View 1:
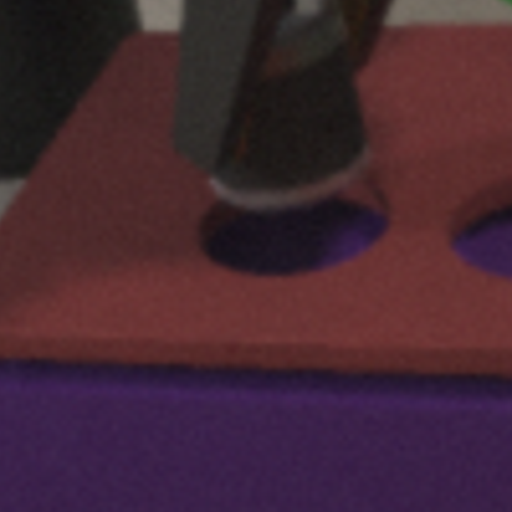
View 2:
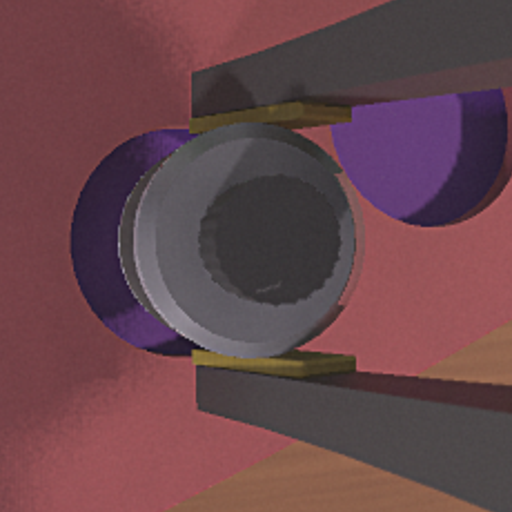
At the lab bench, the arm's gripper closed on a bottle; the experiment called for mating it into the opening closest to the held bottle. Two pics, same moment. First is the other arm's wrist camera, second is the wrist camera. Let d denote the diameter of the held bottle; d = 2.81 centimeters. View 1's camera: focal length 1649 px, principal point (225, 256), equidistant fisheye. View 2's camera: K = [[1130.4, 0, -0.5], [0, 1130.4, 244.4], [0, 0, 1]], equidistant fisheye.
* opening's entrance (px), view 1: (293, 221)
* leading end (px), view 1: (294, 178)
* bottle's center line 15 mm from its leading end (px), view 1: (277, 102)
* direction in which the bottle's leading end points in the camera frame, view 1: [0.22, 0.86, 0.47]
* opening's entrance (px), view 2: (185, 241)
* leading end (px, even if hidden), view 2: (213, 241)
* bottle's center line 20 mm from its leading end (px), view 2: (238, 240)
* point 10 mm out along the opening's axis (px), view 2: (201, 241)
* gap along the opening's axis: 10 mm
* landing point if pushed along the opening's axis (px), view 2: (197, 241)
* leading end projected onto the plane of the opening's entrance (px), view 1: (301, 224)
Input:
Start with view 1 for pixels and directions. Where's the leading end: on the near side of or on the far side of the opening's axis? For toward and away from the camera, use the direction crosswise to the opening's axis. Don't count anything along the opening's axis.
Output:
near side
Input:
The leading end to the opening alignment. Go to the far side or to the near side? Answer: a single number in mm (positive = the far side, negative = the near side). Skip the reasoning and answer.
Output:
+1
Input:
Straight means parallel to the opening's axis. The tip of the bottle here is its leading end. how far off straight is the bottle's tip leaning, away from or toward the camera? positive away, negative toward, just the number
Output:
-3°
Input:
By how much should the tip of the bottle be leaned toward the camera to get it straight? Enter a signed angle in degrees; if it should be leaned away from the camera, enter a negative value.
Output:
-3°
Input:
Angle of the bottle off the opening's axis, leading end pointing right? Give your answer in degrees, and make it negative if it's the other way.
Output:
+4
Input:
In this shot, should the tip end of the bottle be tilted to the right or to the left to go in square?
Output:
It should be tilted to the left.
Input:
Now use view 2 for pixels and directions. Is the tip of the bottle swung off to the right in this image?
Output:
Yes.
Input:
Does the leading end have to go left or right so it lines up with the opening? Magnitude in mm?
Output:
2 mm left
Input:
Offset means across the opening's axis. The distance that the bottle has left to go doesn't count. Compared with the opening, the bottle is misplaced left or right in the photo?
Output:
Right
